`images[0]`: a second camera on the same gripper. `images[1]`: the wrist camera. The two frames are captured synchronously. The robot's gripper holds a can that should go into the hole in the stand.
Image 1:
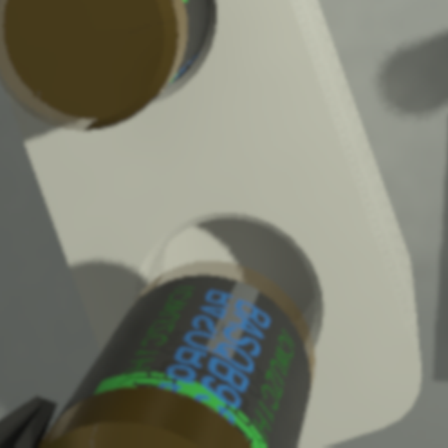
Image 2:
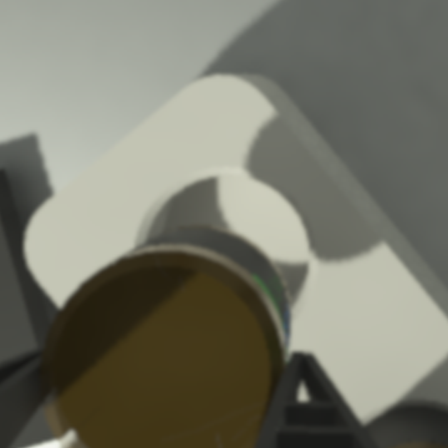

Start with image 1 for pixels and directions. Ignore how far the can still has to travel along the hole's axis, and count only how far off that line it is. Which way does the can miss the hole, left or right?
right
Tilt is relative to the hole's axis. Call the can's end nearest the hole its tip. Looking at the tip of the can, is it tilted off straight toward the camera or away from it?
Toward
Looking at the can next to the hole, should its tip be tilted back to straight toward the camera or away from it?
Its tip should be tilted back away from the camera.
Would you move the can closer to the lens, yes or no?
No
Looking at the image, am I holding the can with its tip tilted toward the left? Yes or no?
No
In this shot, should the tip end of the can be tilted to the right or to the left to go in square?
It should be tilted to the left.
